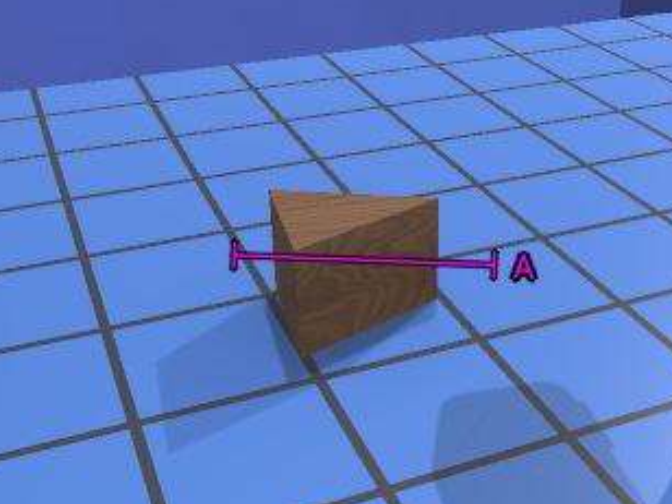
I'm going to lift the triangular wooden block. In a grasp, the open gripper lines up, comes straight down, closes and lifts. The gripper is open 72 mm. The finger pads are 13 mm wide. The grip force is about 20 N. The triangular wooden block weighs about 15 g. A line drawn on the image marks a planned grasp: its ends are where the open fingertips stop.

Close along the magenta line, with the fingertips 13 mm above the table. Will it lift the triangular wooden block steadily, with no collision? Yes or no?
Yes
